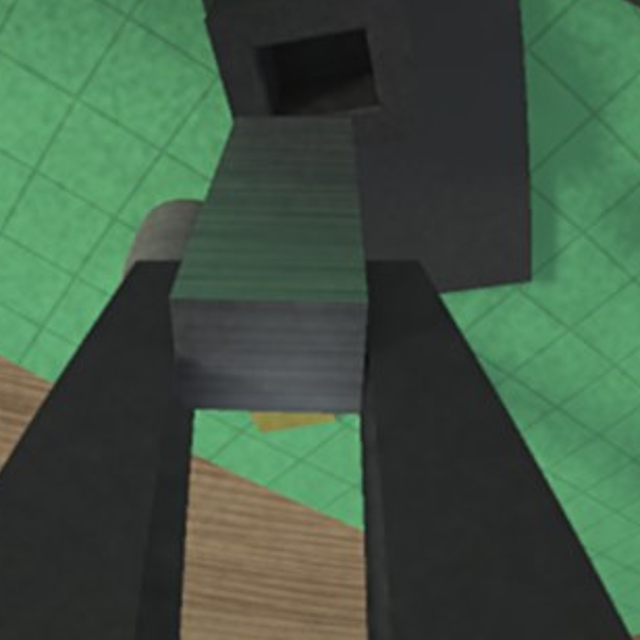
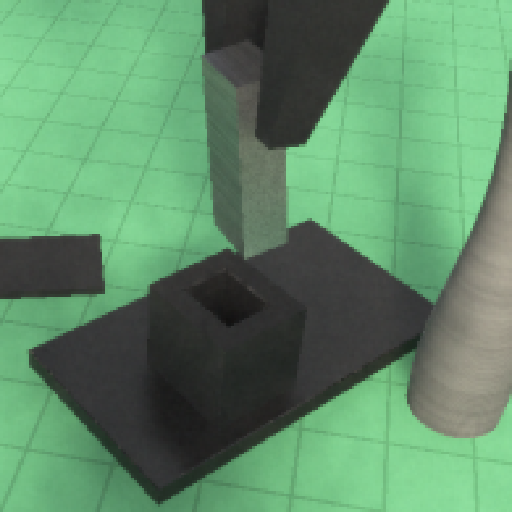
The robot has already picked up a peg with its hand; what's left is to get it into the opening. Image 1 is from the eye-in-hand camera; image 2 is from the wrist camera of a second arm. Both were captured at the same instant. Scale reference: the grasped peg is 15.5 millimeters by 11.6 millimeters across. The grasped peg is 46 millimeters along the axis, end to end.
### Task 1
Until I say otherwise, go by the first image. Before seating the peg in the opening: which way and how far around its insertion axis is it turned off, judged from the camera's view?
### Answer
clockwise 11.9°
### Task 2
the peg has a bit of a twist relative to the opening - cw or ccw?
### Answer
cw
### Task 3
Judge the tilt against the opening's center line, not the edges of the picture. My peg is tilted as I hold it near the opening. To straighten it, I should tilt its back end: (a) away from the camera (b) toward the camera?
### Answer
a
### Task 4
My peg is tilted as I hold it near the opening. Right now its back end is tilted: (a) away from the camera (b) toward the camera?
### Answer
b
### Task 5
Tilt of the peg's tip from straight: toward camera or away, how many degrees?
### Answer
Away, 7.3°
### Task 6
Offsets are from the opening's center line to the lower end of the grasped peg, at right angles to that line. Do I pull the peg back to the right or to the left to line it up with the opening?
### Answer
right
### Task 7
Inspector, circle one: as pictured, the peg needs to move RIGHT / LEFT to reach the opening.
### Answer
Right
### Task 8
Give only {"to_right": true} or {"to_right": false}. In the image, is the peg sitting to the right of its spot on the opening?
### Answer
{"to_right": false}
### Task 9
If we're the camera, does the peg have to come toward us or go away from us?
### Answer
toward us
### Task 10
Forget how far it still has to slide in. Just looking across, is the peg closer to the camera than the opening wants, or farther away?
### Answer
farther away
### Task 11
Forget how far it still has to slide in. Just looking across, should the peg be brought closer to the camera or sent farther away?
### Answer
closer
